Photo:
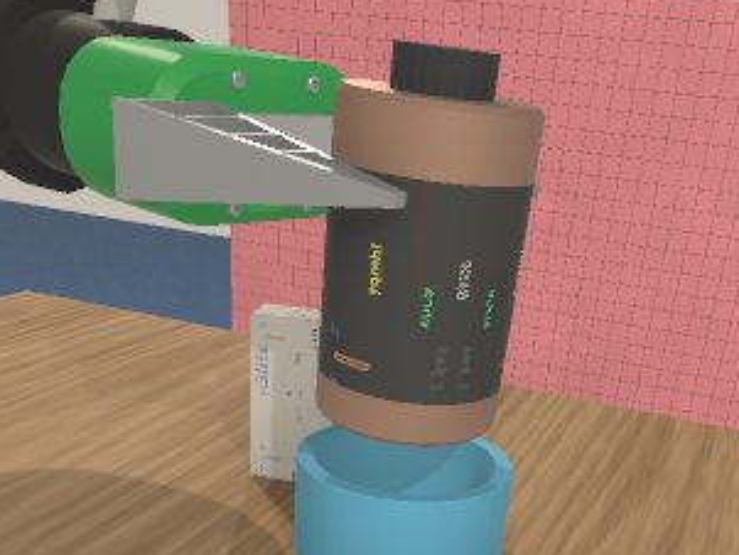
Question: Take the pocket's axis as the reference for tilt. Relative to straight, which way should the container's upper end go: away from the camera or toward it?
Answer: Its upper end should go away from the camera.
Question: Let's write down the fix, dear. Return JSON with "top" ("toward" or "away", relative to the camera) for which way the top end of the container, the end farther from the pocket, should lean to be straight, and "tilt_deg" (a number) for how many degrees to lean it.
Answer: {"top": "away", "tilt_deg": 2}
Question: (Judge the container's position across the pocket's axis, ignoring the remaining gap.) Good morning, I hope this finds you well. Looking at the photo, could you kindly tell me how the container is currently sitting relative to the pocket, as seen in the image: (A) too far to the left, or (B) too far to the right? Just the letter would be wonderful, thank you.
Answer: A
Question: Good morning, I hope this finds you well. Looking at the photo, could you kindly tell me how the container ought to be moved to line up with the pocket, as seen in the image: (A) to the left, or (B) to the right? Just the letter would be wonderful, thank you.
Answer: B
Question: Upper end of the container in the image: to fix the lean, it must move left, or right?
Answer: left
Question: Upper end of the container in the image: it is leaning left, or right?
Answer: right
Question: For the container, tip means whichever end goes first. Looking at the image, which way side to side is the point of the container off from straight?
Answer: Left
